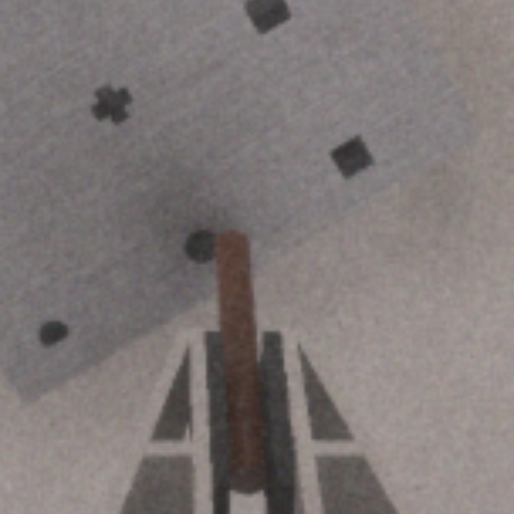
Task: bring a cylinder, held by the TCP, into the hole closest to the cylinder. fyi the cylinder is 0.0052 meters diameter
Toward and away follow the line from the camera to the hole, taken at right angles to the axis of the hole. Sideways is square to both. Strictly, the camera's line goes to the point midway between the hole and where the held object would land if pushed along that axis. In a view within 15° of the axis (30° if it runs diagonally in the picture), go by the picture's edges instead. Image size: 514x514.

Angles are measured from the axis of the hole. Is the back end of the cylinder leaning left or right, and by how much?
Left, 12°

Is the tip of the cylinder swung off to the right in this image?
Yes.

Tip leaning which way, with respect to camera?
Toward the camera.

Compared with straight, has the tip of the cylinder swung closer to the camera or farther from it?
closer

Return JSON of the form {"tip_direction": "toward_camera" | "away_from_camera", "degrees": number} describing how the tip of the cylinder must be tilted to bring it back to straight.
{"tip_direction": "away_from_camera", "degrees": 16}

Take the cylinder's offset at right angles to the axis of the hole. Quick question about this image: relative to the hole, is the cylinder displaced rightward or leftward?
It's displaced rightward.
